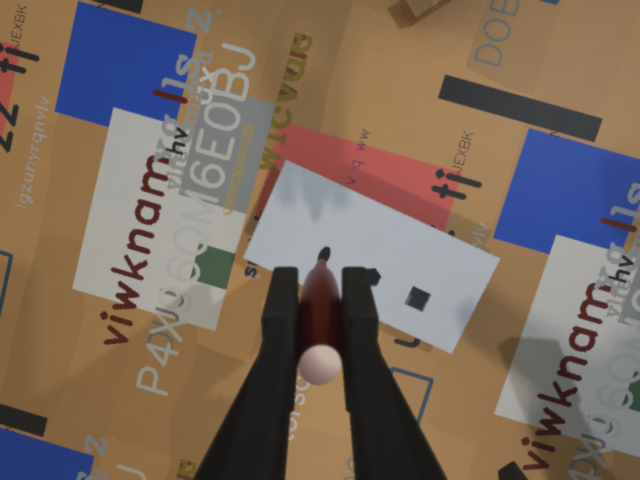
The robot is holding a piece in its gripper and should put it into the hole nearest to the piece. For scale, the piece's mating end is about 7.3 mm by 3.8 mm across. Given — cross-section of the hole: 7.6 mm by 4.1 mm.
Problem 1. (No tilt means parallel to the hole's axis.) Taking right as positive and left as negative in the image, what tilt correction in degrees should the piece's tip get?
3°

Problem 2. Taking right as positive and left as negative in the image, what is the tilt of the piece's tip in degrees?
-3°

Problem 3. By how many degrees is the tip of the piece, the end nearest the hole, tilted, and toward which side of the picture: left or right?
3° to the left

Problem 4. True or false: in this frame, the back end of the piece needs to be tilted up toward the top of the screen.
True

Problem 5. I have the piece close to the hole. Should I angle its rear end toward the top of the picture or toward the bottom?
Top

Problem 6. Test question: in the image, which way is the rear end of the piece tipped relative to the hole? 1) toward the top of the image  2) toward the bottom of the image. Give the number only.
2

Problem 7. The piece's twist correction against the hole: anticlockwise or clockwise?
The twist correction is clockwise.

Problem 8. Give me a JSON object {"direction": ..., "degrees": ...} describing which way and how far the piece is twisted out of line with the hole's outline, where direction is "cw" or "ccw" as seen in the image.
{"direction": "ccw", "degrees": 5}

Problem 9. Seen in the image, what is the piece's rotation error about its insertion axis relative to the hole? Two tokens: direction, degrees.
anticlockwise 5

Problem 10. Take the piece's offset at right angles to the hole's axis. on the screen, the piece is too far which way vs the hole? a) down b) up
a

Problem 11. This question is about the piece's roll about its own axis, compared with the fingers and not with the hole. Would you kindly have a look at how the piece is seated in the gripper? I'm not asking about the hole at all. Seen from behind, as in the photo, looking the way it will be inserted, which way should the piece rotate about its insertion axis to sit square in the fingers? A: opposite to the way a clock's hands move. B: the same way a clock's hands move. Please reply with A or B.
A

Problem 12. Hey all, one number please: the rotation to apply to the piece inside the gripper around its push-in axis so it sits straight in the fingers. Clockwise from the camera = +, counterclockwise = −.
-19°
